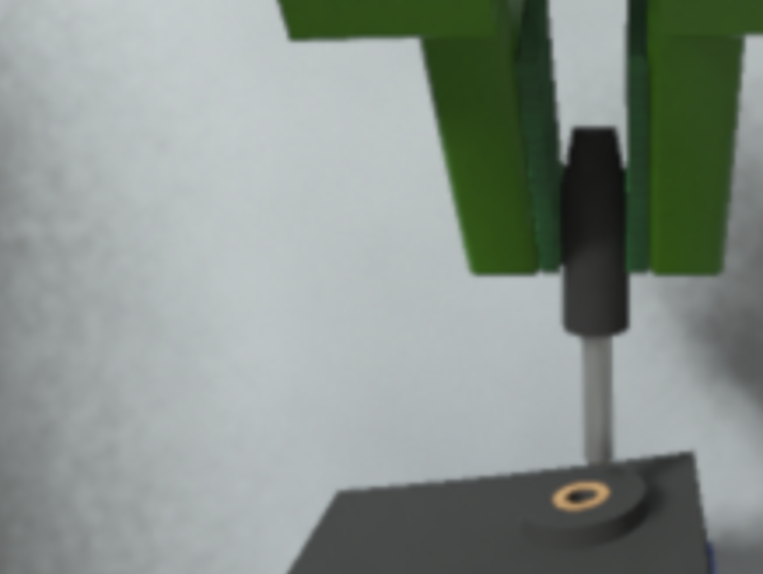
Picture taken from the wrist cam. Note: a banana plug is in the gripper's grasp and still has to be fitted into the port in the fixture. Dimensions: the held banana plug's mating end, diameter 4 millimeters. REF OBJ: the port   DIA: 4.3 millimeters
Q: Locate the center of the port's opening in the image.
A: (581, 495)

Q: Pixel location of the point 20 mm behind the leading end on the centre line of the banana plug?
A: (596, 311)

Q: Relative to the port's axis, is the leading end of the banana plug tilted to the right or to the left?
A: left

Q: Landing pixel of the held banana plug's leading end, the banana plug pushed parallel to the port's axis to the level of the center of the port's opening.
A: (601, 477)

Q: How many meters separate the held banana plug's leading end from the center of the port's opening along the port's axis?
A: 0.0023 m

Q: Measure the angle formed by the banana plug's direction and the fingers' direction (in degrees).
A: 38

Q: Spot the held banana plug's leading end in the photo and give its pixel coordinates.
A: (598, 461)

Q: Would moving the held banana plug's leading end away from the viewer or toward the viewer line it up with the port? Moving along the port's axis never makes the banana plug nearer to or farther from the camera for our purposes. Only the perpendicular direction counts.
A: toward

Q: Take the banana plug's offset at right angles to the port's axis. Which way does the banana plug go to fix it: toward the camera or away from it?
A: Toward the camera, 4.3 mm.

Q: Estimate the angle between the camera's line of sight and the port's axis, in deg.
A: 64

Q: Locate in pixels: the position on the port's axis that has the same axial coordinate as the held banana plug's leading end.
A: (577, 479)
